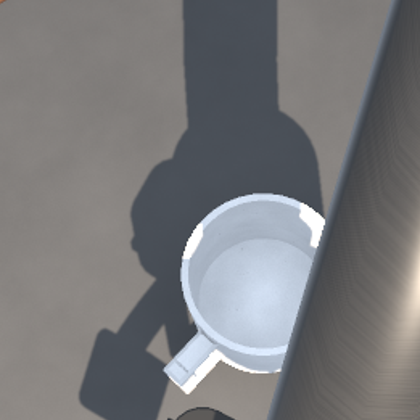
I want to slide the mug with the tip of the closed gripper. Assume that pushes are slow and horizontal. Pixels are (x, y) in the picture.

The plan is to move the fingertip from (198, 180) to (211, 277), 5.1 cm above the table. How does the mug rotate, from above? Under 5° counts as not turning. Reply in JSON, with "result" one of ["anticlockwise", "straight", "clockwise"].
{"result": "anticlockwise"}
